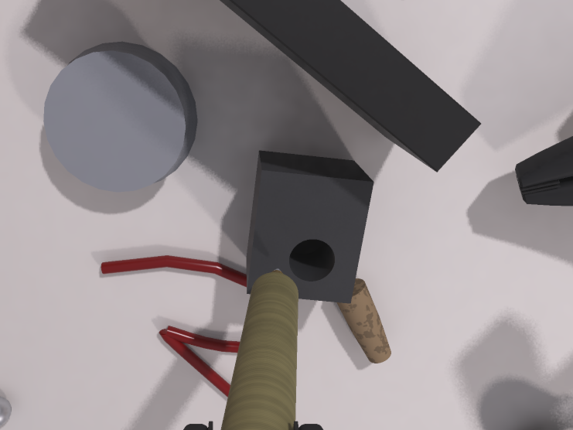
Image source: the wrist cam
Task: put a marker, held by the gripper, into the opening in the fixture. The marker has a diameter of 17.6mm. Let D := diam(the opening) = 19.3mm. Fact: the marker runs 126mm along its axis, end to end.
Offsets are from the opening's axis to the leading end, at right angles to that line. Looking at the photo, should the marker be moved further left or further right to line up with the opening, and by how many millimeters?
Further right, 14.9 mm

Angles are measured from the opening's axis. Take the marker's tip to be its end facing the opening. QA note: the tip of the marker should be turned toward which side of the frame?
Left

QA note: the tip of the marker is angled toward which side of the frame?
Right

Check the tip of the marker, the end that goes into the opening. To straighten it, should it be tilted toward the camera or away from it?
Toward the camera
